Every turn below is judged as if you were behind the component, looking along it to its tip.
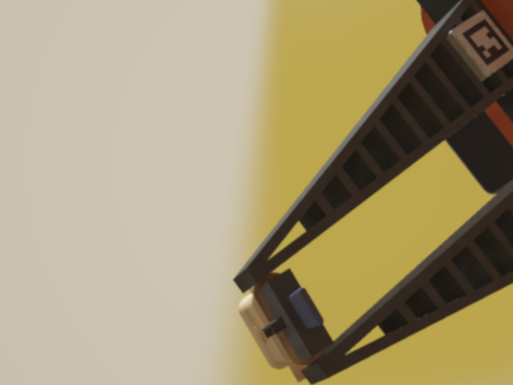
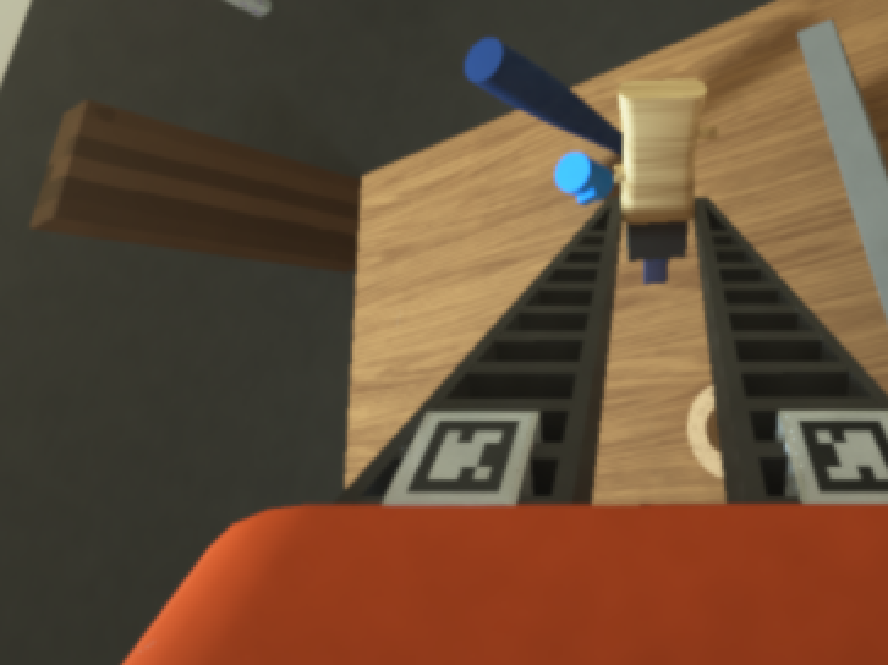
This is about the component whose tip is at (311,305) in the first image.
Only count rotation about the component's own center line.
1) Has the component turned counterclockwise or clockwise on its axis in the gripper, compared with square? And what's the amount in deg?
7° counterclockwise
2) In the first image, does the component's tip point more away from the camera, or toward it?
toward
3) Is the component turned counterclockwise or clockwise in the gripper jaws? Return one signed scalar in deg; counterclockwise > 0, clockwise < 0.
7
